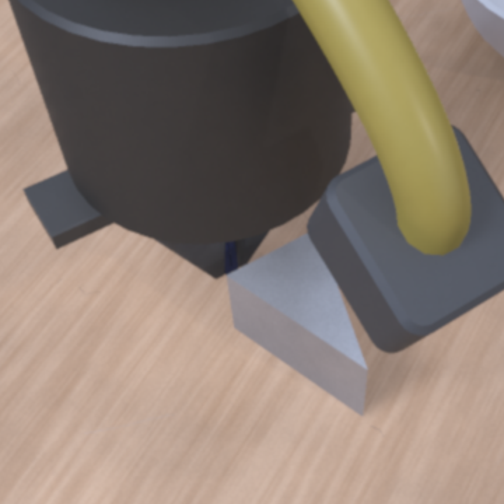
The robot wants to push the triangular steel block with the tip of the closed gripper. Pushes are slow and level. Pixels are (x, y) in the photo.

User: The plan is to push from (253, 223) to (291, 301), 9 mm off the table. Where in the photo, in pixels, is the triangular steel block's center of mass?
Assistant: (302, 315)

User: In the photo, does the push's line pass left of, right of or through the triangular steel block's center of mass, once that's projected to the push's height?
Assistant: Through it

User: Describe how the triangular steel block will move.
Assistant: It slides along with almost no turn.
